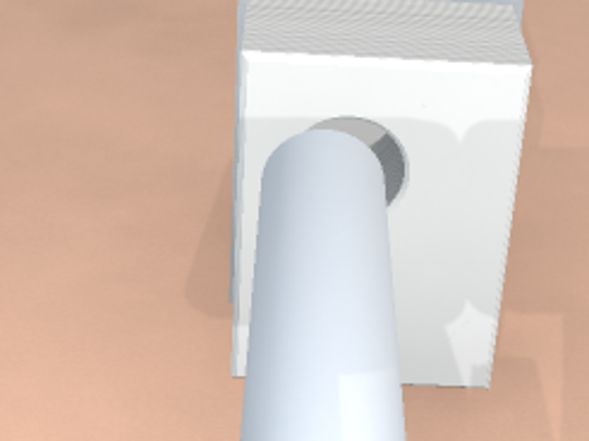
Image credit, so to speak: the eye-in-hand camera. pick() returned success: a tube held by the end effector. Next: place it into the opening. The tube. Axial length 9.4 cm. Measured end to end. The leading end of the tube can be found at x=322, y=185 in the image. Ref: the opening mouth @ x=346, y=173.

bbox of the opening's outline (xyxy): [289, 120, 404, 223]
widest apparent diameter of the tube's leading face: 123 px
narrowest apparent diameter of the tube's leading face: 108 px
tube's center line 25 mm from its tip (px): x=322, y=274
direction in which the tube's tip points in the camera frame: [0.00, -0.46, 0.89]
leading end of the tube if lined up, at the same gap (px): x=348, y=223
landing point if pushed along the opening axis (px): x=322, y=136
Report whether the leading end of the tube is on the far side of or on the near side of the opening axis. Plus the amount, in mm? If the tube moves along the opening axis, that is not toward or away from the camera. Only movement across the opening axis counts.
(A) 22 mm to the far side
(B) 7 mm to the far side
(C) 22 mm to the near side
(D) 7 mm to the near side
D
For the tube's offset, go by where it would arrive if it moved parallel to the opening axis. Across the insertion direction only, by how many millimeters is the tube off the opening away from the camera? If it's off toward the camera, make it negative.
-7 mm
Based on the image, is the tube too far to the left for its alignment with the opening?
Yes
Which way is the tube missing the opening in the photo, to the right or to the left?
It's missing it to the left.
